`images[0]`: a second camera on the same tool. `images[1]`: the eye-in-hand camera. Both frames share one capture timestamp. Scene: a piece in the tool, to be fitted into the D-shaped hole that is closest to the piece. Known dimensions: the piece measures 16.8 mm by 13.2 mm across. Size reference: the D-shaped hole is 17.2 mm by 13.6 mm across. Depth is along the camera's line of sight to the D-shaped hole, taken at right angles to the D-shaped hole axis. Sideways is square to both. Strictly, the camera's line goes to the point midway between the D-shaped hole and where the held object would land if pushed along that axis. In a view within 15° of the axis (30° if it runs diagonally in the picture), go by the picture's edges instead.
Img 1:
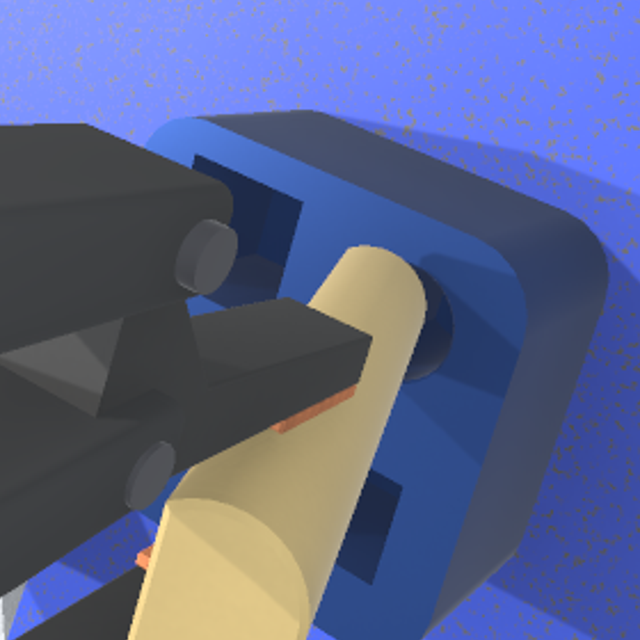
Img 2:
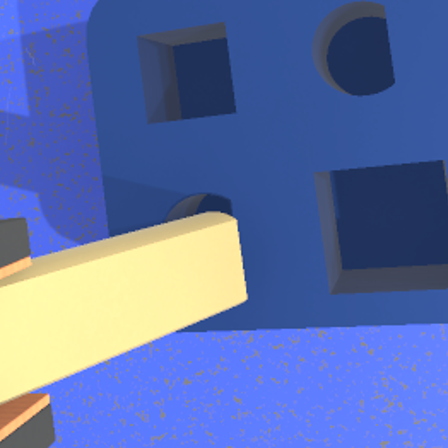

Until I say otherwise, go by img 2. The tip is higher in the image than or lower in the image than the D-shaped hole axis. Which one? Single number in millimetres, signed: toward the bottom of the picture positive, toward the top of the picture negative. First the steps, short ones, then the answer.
Tip at (220, 258), D-shaped hole at (206, 241)
Gap along the axis ≈ 4.9 mm
Pushed straight in, it lands at (225, 254)
Its miss has a component of 11.8 px toward the bottom of the picture
Scale that way ≈ 5.49 px/mm
Offset = 11.8 / 5.49 = 2.1 mm
Answer: 2.1
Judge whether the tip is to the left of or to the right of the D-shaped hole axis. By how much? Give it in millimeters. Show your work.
Tip at (220, 258), D-shaped hole at (206, 241)
Gap along the axis ≈ 4.9 mm
Pushed straight in, it lands at (225, 254)
Its miss has a component of 19.3 px to the right
Scale that way ≈ 5.47 px/mm
Offset = 19.3 / 5.47 = 3.5 mm
Answer: right, 3.5 mm
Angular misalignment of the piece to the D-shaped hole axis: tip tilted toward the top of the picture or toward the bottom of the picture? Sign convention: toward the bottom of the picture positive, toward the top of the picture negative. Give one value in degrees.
-4
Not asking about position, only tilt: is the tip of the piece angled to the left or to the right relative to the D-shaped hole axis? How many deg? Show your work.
Tip at (220, 258)
50 mm back along its center line: (20, 326)
If it were straight, that would be at (136, 318)
The difference has a component of 126.0 px to the left
At about 7.22 px/mm, that's 126.0 / 7.22 = 17.5 mm
Its rear end leans asin(17.5 / 50) = 20° that way, so its tip points to the right
Answer: right, 20 degrees
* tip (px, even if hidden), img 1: (367, 302)
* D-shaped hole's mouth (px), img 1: (398, 321)
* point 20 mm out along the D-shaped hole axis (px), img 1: (326, 350)
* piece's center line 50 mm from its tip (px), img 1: (291, 440)
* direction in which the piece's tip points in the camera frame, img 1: [0.17, -0.15, 0.97]
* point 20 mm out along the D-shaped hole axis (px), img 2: (179, 257)
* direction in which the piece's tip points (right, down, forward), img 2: [0.67, -0.05, 0.74]
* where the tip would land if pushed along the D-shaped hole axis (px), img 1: (384, 296)
